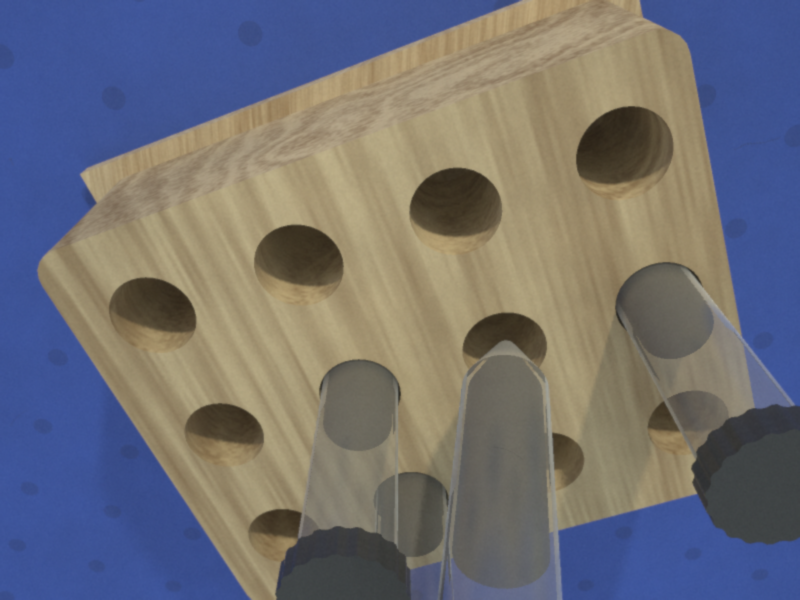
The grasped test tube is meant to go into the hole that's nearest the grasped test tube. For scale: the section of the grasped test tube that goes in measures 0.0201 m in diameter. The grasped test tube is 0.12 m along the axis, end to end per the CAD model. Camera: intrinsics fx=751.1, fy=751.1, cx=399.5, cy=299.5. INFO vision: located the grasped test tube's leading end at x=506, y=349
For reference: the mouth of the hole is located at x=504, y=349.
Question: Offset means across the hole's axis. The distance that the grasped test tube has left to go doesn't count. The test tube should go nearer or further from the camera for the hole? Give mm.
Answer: Further, 1.2 mm.
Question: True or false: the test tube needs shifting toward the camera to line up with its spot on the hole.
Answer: False
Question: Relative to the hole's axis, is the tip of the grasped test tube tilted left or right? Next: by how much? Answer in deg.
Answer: Right, 7.9°
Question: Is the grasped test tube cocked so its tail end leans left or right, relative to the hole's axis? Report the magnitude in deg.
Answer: Left, 7.9°
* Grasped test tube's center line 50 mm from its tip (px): x=502, y=488
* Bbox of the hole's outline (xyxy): [462, 312, 546, 384]
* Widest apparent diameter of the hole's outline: 85 px
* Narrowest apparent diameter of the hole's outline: 71 px
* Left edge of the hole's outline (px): x=463, y=358
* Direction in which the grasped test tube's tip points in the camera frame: [0.14, -0.48, 0.87]
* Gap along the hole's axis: 1.9 mm
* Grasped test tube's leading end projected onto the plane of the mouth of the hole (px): x=505, y=345
